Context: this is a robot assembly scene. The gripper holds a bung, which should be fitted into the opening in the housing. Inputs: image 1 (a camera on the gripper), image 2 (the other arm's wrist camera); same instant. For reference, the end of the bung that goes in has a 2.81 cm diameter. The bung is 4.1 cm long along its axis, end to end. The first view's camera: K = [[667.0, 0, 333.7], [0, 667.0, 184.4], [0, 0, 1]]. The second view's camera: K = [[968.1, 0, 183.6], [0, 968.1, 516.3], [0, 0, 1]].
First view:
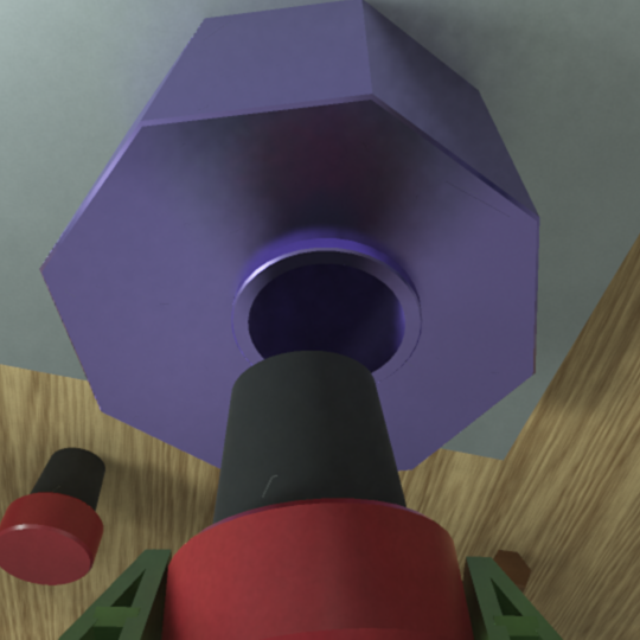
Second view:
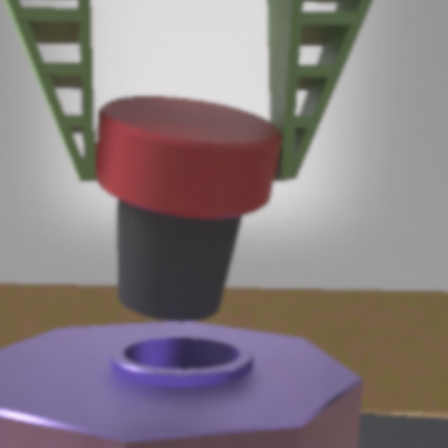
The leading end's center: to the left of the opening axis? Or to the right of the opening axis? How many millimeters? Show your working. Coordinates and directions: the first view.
Leading end at [304, 394], opening at [326, 327]
Gap along the axis ≈ 13.6 mm
Pushed straight in, it lands at [307, 338]
Its miss has a component of 18.7 px to the left
Scale that way ≈ 5.38 px/mm
Offset = 18.7 / 5.38 = 3.5 mm
=> left, 3.5 mm
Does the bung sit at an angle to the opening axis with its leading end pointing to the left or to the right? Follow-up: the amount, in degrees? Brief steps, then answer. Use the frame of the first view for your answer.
Leading end at [304, 394]
30 mm back along its center line: [314, 590]
If it were straight, that would be at [293, 571]
The difference has a component of 22.2 px to the right
At about 7.55 px/mm, that's 22.2 / 7.55 = 2.9 mm
Its rear end leans asin(2.9 / 30) = 6° that way, so its leading end points to the left
=> left, 6°
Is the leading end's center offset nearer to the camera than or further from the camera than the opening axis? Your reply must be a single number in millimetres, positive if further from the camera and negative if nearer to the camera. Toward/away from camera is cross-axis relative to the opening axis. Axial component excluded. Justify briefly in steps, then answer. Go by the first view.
The first view: leading end at [304, 394], opening at [326, 327]
The second view: leading end at [168, 300], opening at [181, 352]
Let g be the gap along the axis, d the offset away from the first view's camera, and s the offset to the right in the first view
s ≈ -3.5 mm
In the first view it looks 11.2 mm out along the axis: 0.67 g + 0.74 d + 0.02 s = 11.2
In the second view it looks 12.2 mm out along the axis: 0.96 g - 0.27 d + 0.03 s = 12.2
Solving: g = 13.6 mm, d = 2.9 mm
=> +2.9
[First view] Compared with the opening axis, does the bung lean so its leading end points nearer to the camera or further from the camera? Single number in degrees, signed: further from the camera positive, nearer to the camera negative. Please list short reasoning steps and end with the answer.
If it were straight, the bung would be seen about 47° from end-on
It's seen about 58° from end-on
Its rear end leans 58 - 47 = 11° further from the camera, so its leading end points nearer to the camera
=> -11
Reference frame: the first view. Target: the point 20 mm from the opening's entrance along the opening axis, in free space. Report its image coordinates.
[324, 413]
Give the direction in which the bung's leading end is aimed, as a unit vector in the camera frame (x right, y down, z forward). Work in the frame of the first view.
[-0.08, -0.65, 0.76]
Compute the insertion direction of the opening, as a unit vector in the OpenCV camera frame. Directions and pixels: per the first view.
[0.01, -0.50, 0.87]
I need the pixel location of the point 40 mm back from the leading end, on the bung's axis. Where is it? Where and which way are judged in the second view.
[190, 124]
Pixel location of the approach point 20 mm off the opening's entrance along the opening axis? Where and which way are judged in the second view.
[182, 270]
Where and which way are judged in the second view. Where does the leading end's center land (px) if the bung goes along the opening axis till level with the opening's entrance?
[168, 356]
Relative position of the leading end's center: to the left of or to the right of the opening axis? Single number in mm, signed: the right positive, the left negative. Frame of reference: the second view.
-3.2
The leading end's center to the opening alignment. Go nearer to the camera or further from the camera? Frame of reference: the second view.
further
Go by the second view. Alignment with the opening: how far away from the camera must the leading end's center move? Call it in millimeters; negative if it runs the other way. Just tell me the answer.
+3.2
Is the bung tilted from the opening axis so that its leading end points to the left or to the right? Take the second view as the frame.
left
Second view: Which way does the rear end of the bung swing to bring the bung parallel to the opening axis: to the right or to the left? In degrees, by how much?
left, 6°
